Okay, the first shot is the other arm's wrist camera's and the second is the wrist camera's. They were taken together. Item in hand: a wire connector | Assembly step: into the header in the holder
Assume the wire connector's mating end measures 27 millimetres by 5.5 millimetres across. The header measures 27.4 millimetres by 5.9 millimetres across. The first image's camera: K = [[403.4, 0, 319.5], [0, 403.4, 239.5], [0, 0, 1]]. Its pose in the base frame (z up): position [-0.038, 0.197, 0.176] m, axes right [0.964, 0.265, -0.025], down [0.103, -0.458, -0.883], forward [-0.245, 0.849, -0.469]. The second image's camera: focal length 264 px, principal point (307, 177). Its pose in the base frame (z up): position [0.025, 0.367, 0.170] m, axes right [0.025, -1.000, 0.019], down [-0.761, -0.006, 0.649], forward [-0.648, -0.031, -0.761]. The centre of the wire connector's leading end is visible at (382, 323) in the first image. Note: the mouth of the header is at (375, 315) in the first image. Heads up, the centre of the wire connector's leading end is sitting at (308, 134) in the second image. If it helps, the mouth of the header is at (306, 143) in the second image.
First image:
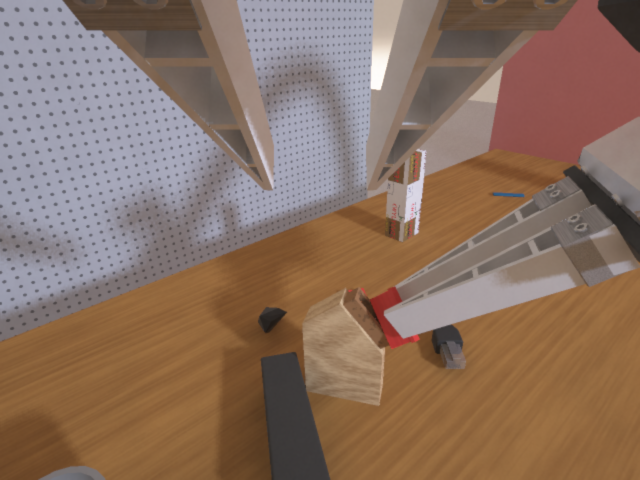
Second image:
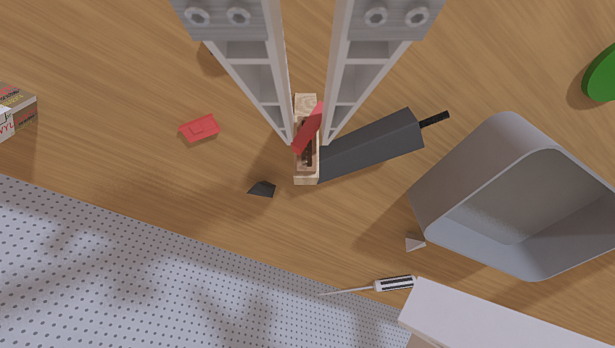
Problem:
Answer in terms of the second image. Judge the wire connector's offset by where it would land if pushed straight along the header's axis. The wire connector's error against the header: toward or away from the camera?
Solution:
Away

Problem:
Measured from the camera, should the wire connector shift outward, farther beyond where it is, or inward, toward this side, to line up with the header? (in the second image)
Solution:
Inward

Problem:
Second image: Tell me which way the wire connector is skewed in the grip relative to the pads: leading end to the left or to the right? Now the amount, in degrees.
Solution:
4 degrees left

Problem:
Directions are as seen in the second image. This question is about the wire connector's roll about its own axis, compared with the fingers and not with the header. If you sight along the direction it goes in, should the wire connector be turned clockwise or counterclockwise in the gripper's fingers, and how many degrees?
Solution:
Counterclockwise, 32 degrees

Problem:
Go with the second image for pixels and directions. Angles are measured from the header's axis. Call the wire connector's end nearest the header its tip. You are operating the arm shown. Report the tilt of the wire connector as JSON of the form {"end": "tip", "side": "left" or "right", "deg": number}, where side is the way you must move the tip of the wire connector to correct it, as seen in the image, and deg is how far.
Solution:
{"end": "tip", "side": "right", "deg": 2}

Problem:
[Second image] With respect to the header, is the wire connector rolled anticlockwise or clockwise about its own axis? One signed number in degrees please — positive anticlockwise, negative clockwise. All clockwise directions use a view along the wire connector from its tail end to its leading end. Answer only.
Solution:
-32

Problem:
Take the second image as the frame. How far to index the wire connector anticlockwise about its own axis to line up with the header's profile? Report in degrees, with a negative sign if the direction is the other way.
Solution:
32
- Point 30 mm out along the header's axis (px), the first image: (426, 291)
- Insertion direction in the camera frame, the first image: [-0.74, 0.47, 0.48]
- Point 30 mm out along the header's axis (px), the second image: (308, 122)
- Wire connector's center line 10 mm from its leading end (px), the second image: (309, 127)
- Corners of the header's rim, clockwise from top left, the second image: (301, 120), (311, 120), (312, 166), (301, 166)
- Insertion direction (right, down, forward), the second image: [-0.03, 0.19, 0.98]
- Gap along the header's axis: 0.4 mm
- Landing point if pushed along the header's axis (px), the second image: (308, 134)
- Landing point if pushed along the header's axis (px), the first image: (381, 323)
